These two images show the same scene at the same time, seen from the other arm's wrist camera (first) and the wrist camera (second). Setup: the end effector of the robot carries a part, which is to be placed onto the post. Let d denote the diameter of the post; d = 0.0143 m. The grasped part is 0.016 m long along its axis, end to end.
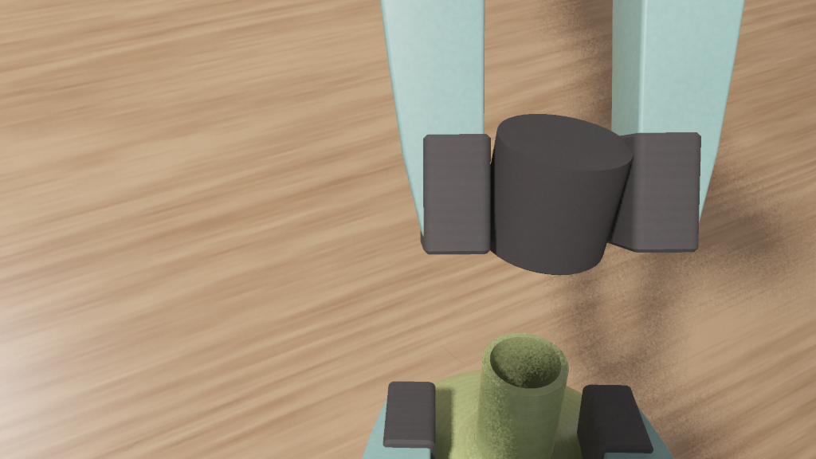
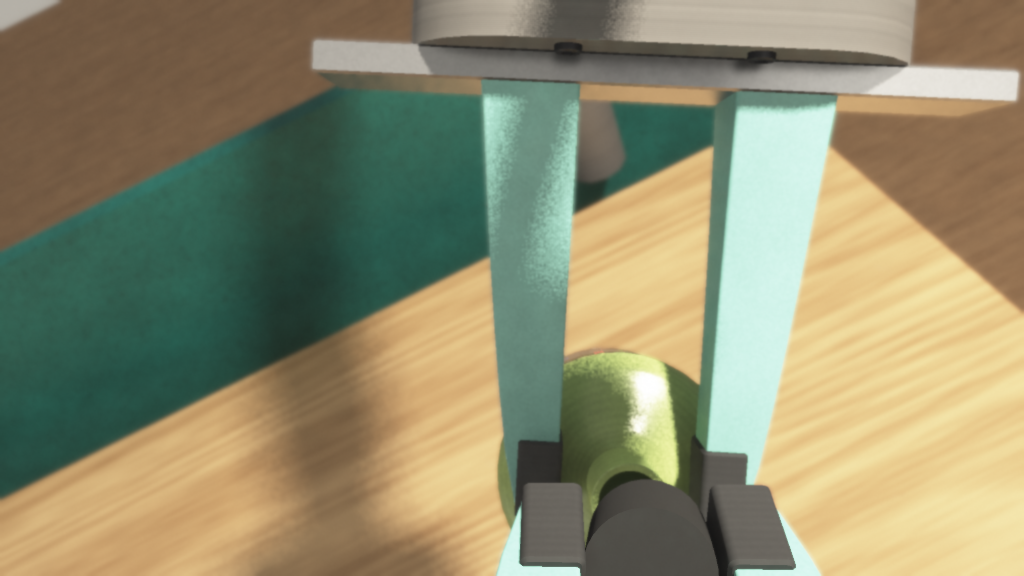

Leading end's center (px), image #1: (540, 240)
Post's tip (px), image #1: (525, 361)
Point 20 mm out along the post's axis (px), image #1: (539, 266)
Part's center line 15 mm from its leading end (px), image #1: (563, 145)
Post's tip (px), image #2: (630, 503)
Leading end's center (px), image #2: (648, 538)
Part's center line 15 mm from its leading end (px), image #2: (649, 572)
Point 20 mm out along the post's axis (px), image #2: (642, 530)
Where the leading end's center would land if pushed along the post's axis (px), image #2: (632, 503)
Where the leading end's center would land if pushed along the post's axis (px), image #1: (523, 361)
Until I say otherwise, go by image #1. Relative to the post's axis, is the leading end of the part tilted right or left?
Left
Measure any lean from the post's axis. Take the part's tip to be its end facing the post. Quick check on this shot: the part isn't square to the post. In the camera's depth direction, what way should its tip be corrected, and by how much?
Away from the camera, 5°
